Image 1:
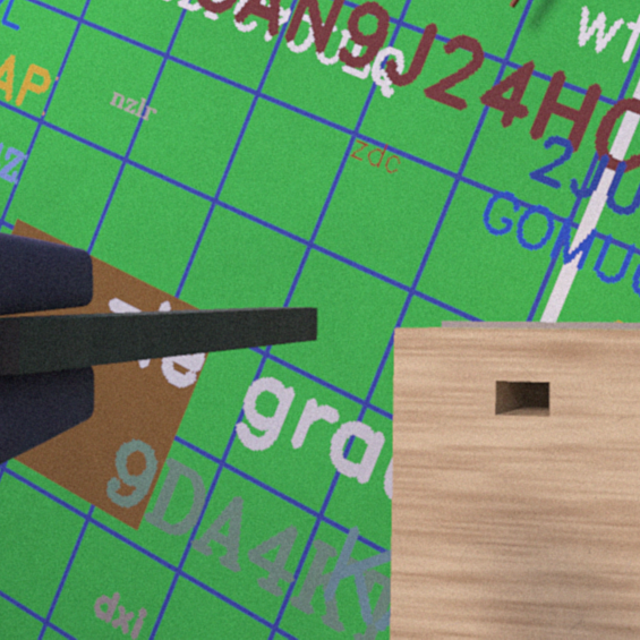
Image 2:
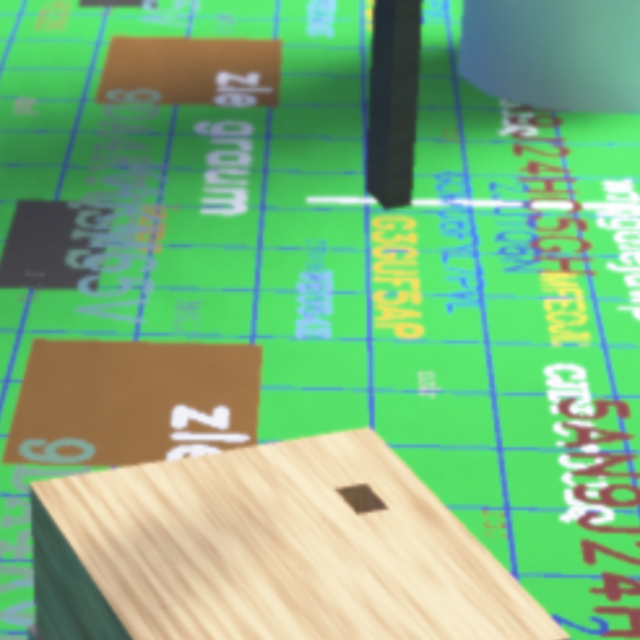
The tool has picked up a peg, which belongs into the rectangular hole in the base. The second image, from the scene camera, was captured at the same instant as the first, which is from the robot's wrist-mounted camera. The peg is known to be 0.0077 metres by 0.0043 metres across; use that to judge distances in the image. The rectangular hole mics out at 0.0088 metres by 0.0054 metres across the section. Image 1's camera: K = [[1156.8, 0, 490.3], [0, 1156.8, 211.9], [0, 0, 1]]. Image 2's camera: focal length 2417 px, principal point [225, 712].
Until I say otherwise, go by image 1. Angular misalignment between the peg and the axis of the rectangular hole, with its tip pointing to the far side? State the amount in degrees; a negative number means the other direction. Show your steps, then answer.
If it were straight, the peg would be seen about 27° from end-on
It's seen about 24° from end-on
Its back end leans 27 - 24 = 3° to the near side, so its tip points to the far side
Answer: 3
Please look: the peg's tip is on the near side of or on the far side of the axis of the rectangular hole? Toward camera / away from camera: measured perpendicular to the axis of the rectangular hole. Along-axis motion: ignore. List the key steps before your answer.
Image 1: tip at [289, 323], rectangular hole at [522, 398]
Image 2: tip at [388, 197], rectangular hole at [361, 498]
Let g be the gap along the axis, d the offset away from image 1's camera, and s the offset downward in image 1
s ≈ -13.8 mm
In image 1 it looks 27.3 mm out along the axis: 0.28 g + 0.95 d + 0.13 s = 27.3
In image 2 it looks 44.8 mm out along the axis: 0.88 g + 0.4 d - 0.24 s = 44.8
Solving: g = 38.4 mm, d = 19.3 mm
Answer: far side
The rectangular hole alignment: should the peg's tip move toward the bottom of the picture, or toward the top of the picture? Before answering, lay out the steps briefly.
Tip at [289, 323], rectangular hole at [522, 398]
Gap along the axis ≈ 38.2 mm
Pushed straight in, it lands at [400, 322]
Its miss has a component of 87.4 px toward the top of the picture
Scale that way ≈ 6.35 px/mm
Offset = 87.4 / 6.35 = 13.8 mm
Answer: down
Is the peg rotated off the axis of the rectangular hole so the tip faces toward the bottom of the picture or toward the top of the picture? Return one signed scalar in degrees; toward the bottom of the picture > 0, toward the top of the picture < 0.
-2
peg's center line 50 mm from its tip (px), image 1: [57, 340]
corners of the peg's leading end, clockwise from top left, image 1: [262, 307], [317, 307], [317, 340], [262, 339]
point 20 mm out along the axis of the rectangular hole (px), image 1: [482, 407]
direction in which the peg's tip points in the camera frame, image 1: [0.24, 0.06, 0.97]
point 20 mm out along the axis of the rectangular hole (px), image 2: [367, 376]
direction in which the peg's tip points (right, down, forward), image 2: [-0.01, 0.80, 0.60]
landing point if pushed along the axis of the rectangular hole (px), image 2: [377, 429]
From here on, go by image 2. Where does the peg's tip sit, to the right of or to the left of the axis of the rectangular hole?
right
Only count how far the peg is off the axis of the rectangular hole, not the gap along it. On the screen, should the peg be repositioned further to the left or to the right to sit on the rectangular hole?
It should be repositioned further to the left.
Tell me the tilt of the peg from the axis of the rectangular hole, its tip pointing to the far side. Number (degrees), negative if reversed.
4
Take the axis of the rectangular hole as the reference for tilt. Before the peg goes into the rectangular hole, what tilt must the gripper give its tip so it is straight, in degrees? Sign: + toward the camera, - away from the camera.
+4°
